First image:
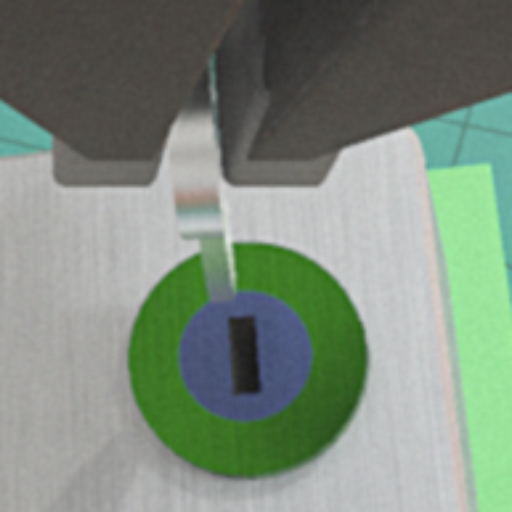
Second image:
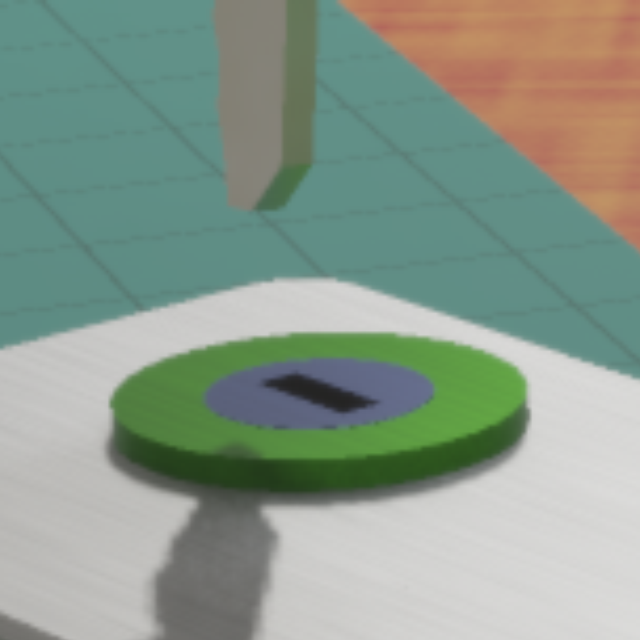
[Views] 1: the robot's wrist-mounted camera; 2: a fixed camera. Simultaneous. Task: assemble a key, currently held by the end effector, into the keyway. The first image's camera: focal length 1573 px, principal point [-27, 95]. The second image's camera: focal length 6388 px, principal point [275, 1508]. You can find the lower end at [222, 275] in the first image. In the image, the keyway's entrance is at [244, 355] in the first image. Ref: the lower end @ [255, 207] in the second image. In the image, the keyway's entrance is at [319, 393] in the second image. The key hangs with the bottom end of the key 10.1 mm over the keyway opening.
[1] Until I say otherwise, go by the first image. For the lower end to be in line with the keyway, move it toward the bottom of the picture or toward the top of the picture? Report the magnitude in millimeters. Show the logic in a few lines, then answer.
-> Lower end at [222, 275], keyway at [244, 355]
Gap along the axis ≈ 10.1 mm
Pushed straight in, it lands at [240, 303]
Its miss has a component of 52.0 px toward the top of the picture
Scale that way ≈ 9.36 px/mm
Offset = 52.0 / 9.36 = 5.6 mm
Final answer: Down, 5.6 mm
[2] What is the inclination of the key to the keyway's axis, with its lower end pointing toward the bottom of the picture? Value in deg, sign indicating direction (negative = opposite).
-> 3
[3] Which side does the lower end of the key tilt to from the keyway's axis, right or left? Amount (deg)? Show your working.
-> Lower end at [222, 275]
30 mm back along its center line: [200, 148]
If it were straight, that would be at [153, 169]
The difference has a component of 47.9 px right
At about 12.04 px/mm, that's 47.9 / 12.04 = 4.0 mm
Its top leans asin(4.0 / 30) = 8° that way, so its lower end points left
Final answer: Left, 8°
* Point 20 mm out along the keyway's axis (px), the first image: [205, 301]
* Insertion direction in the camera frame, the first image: [0.33, 0.39, 0.86]
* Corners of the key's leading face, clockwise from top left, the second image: [227, 205], [259, 203], [283, 209], [251, 211]
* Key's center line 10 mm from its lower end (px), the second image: [261, 34]
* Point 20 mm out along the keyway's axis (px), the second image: [306, 57]
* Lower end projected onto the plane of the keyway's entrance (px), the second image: [262, 373]
